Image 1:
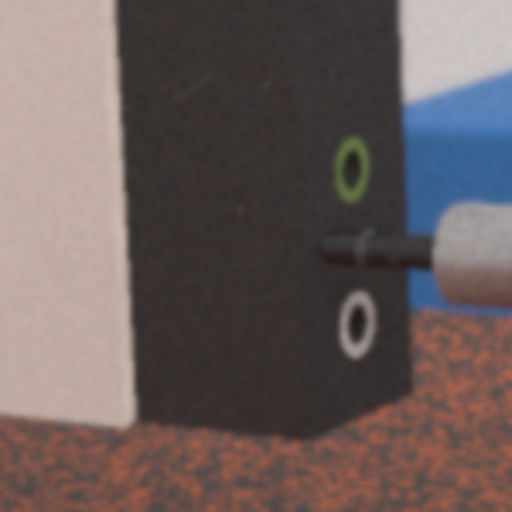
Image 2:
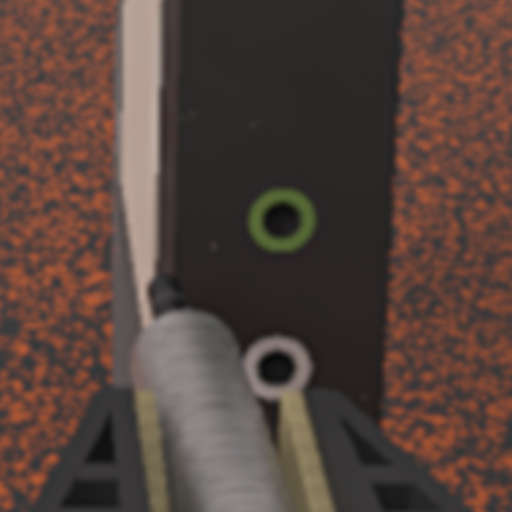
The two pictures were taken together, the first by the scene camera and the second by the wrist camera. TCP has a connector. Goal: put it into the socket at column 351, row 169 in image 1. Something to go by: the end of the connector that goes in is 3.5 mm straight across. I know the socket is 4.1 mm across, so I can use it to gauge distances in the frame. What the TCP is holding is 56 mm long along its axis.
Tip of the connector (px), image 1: (325, 246)
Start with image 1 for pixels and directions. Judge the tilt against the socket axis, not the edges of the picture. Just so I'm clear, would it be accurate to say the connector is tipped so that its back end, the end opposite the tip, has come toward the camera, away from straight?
No
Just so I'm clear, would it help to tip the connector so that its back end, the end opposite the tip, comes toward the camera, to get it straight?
Yes
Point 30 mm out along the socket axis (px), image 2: (337, 376)
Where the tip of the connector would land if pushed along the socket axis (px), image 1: (292, 244)
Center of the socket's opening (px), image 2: (281, 220)
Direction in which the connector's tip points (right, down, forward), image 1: [-0.84, -0.08, 0.54]
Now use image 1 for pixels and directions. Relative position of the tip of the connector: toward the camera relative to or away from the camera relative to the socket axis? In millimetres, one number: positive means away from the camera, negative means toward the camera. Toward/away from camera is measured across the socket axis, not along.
-10.4
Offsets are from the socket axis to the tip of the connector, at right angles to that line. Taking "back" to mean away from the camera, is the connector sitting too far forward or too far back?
too far forward
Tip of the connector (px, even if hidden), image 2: (163, 288)
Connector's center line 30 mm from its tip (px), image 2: (214, 462)
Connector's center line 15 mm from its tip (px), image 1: (465, 255)
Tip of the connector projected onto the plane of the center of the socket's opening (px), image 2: (160, 270)
